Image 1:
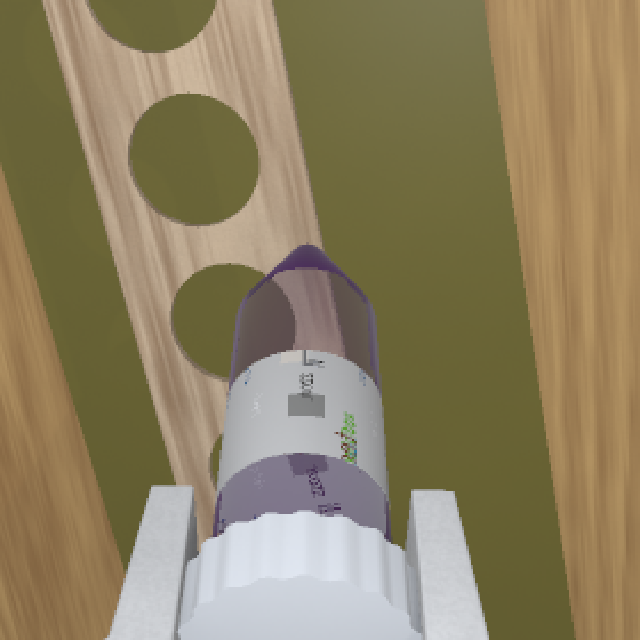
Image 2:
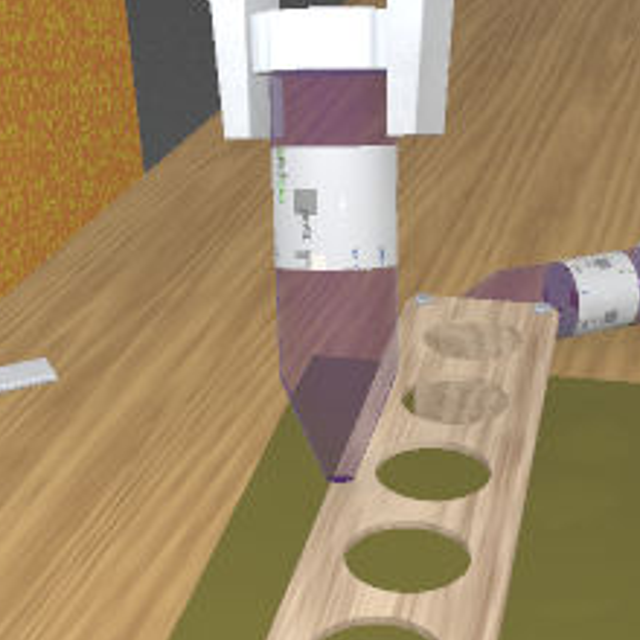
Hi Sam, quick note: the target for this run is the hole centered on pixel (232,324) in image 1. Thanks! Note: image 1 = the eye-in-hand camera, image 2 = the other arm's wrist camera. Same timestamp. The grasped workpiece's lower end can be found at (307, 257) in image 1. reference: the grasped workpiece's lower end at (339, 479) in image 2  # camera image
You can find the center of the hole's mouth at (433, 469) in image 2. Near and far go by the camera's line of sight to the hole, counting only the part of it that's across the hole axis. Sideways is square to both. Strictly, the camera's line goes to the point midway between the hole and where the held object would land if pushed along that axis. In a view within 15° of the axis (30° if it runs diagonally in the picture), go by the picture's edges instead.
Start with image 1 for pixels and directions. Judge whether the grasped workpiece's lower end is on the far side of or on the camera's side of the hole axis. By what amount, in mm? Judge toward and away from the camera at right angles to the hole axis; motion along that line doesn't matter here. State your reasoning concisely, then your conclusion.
Image 1: tip at (307, 257), hole at (232, 324)
Image 2: tip at (339, 479), hole at (433, 469)
Let g be the gap along the axis, d the offset away from image 1's camera, and s the offset to the right in image 1
s ≈ 7.3 mm
In image 1 it looks -20.7 mm out along the axis: 0.41 g + 0.91 d - 0.03 s = -20.7
In image 2 it looks -2.8 mm out along the axis: 0.86 g + 0.35 d + 0.38 s = -2.8
Solving: g = 3.3 mm, d = -24.0 mm
Final answer: 24.0 mm to the camera's side
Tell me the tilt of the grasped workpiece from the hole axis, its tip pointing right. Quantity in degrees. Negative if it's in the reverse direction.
-14
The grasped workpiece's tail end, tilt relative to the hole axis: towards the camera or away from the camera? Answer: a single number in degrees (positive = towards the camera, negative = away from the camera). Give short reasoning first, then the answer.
Tip at (307, 257)
50 mm back along its center line: (304, 412)
If it were straight, that would be at (265, 342)
The difference has a component of 48.3 px away from the camera
At about 5.21 px/mm, that's 48.3 / 5.21 = 9.3 mm
Its tail end leans asin(9.3 / 50) = 11° that way, so its tip points towards the camera
Final answer: -11
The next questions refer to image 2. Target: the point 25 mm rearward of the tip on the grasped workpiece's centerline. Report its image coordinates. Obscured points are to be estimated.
(338, 374)
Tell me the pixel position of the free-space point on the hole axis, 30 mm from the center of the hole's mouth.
(437, 358)
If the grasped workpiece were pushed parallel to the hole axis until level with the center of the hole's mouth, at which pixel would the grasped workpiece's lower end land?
(340, 490)
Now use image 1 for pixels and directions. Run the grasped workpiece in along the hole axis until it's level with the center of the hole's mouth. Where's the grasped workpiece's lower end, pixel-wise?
(309, 253)
